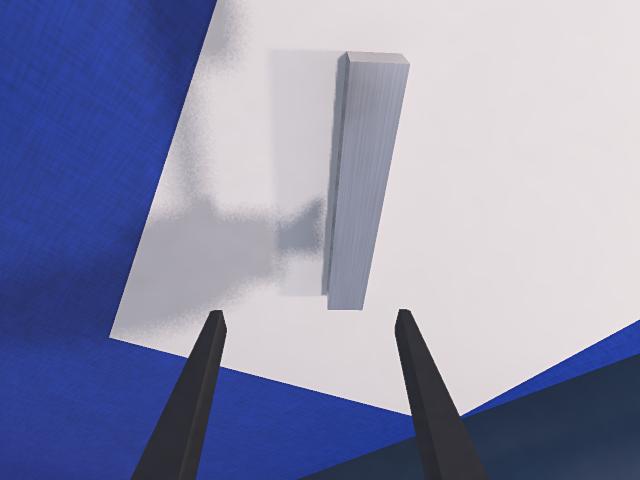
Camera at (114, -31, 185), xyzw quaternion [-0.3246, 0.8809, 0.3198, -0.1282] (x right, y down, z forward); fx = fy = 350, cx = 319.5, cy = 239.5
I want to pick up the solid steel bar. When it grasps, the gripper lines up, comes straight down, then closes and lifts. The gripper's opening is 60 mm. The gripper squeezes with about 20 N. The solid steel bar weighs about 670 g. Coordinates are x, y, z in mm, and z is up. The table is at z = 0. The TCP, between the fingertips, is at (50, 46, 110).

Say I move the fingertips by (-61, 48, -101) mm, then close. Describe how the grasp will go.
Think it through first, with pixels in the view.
Open fingertips: (291, 267) and (375, 267)
Their height above the table: 9 mm
Way in: clear.
The fingers overlap it by 10 mm from their tips.
Width at the pads: 27 mm
Once gripped, the pads press on it about 5° from head-on.
Weight: about 670 g
Center of mass: (356, 209), 51 mm horizontally from the middle of where it's gripped
That's more twist than the pads can resist.
Answer: It swings in the fingers, since they grip too far from its center of mass.

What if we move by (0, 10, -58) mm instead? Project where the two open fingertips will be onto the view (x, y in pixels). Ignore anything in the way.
(236, 231) and (359, 231)

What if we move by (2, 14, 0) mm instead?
(199, 335) and (363, 334)
